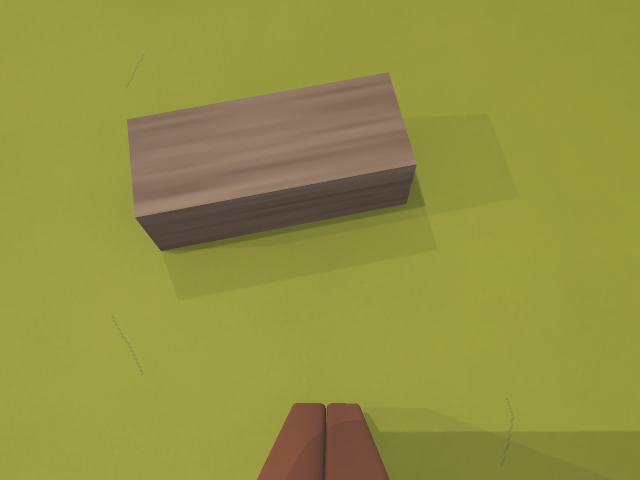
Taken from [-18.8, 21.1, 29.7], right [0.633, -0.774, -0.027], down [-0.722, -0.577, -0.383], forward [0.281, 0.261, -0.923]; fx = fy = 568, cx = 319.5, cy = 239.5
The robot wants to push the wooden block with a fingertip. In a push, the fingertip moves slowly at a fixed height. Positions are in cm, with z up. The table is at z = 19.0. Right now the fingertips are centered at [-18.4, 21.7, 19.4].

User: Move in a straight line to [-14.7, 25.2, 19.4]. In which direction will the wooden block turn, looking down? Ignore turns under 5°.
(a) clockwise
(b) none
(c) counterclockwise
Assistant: c
